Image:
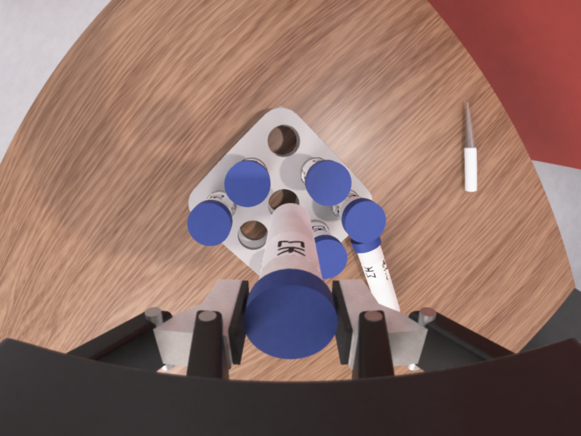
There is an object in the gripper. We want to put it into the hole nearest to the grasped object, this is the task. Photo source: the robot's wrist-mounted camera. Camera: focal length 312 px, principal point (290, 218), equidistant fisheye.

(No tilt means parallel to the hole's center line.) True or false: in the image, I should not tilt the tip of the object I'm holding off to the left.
False

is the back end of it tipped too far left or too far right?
left

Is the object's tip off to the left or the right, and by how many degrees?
The right, 4.3°

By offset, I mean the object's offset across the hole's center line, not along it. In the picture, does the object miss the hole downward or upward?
It misses upward in the picture.

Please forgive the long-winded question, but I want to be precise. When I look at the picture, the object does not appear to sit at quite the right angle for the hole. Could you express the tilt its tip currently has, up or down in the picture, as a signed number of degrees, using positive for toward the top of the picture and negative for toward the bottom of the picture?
+2.4°
